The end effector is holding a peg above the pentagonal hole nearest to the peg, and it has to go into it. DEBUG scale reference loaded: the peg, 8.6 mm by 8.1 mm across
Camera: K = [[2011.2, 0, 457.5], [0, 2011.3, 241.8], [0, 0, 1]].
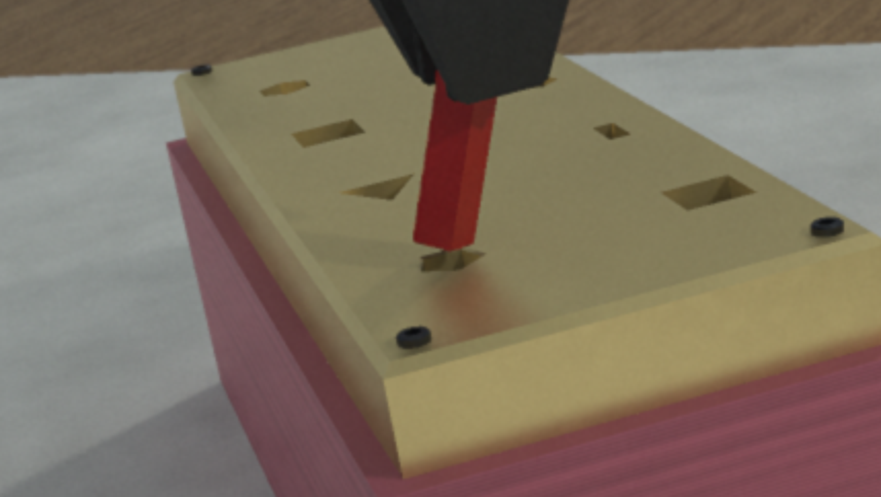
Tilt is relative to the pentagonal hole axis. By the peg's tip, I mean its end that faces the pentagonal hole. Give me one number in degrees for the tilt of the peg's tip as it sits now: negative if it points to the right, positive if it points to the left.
+18.5°

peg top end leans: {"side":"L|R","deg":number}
{"side":"R","deg":18.5}

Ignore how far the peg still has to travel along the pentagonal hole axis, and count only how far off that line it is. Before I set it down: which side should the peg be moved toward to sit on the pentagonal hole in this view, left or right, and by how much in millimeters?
Right, 0.7 millimeters

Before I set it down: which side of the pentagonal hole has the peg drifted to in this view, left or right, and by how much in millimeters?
Left, 0.7 millimeters
